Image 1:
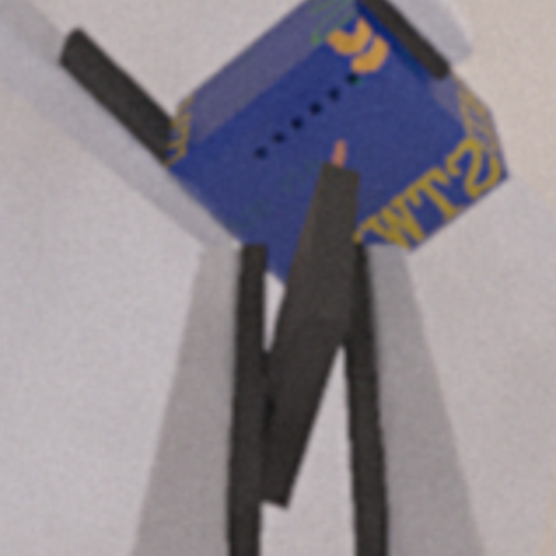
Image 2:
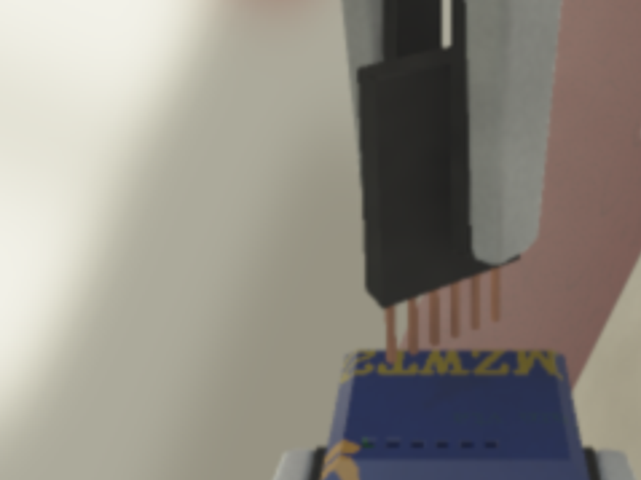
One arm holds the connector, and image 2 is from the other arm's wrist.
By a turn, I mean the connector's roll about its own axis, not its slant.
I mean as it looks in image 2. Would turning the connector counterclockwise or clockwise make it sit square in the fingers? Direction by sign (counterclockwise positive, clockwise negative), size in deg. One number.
17
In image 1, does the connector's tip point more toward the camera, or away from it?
away
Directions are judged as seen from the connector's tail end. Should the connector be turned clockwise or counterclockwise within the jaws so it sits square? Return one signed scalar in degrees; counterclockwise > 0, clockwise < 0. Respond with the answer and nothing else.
17
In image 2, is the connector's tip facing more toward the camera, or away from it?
away
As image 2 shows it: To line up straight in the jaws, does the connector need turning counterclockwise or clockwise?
counterclockwise
